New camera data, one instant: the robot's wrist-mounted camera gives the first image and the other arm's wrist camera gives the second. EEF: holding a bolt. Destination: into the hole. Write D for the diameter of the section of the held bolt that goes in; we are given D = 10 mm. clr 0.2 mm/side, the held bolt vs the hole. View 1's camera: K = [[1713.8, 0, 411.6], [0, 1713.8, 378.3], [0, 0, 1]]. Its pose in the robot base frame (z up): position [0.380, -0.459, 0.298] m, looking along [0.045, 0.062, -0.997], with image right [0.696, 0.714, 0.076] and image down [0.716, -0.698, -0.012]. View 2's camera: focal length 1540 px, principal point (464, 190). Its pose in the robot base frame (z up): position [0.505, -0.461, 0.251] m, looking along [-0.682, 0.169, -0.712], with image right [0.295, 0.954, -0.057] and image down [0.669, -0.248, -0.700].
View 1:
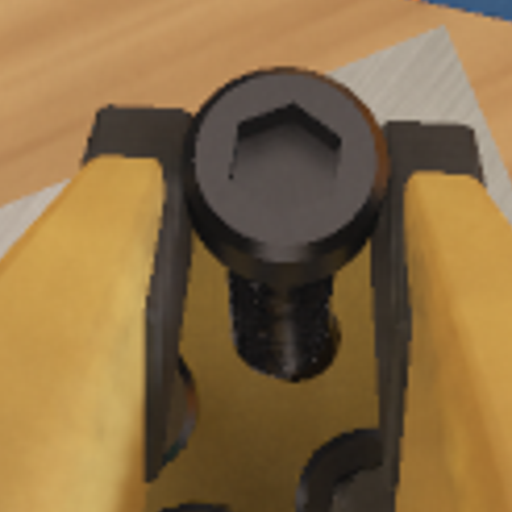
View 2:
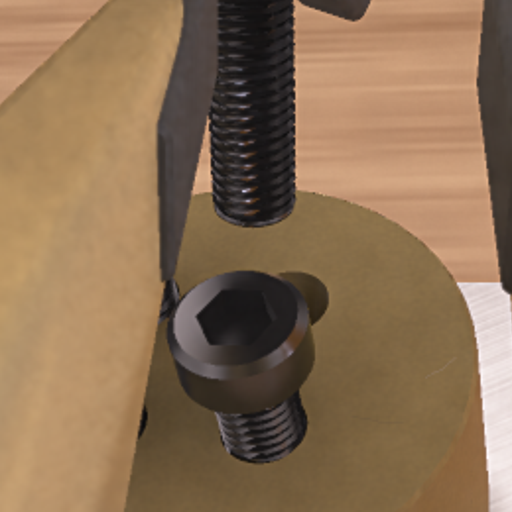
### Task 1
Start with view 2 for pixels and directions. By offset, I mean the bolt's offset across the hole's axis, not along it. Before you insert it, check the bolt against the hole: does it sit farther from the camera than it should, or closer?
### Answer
Farther
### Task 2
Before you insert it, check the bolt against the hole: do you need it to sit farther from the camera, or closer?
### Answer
Closer
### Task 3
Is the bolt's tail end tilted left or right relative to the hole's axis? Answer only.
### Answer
Right
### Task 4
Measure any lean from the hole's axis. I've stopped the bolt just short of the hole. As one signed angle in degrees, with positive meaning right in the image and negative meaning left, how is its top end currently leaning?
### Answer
9°
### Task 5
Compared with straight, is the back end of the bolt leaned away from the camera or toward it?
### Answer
Away from the camera
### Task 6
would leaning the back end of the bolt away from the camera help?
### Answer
no
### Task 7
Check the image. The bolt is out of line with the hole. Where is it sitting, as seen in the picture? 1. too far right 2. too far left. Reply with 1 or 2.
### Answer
2
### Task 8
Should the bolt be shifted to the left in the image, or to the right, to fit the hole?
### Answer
It should be shifted to the right.
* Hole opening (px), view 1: (294, 336)
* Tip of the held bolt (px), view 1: (278, 332)
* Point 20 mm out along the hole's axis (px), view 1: (296, 329)
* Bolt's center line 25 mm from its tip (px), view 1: (281, 260)
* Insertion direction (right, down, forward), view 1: [-0.08, 0.01, 1.00]
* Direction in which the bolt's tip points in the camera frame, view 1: [-0.09, 0.23, 0.97]
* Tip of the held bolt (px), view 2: (254, 205)
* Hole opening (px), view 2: (288, 302)
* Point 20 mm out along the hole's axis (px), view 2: (264, 191)
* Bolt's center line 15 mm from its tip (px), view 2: (251, 97)
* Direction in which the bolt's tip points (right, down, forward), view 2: [-0.06, 0.82, 0.57]
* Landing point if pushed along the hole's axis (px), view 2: (275, 298)
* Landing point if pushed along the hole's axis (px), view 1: (278, 338)
